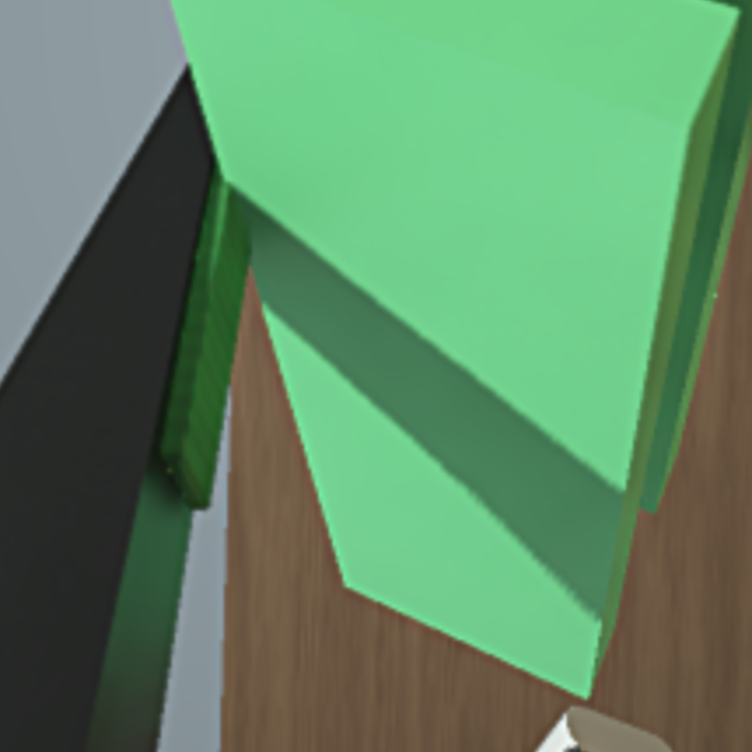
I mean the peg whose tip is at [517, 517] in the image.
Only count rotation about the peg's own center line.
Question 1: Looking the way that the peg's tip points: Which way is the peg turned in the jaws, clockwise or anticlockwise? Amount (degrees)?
clockwise, 23.2 degrees
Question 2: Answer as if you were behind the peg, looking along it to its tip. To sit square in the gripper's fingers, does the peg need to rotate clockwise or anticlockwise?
anticlockwise
